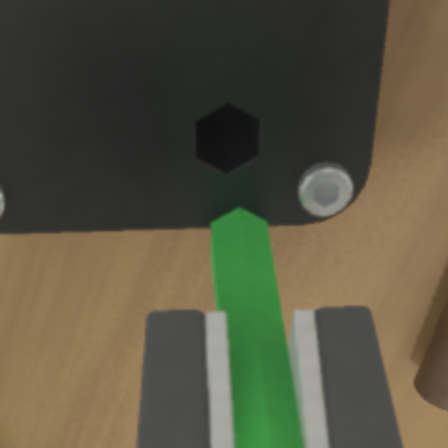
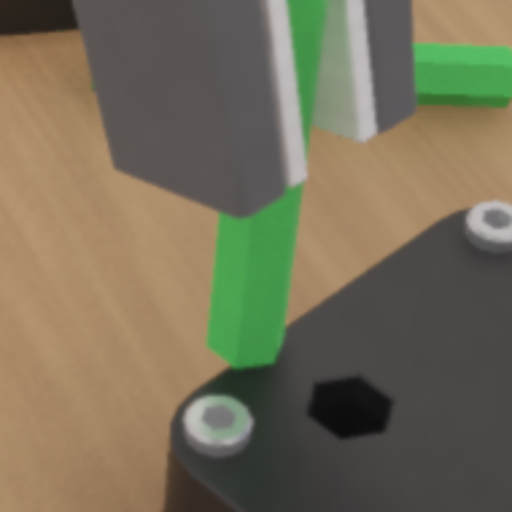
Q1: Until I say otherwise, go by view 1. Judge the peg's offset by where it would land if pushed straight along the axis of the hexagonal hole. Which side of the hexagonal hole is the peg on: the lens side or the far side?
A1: the far side
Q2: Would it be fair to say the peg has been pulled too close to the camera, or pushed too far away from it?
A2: pushed
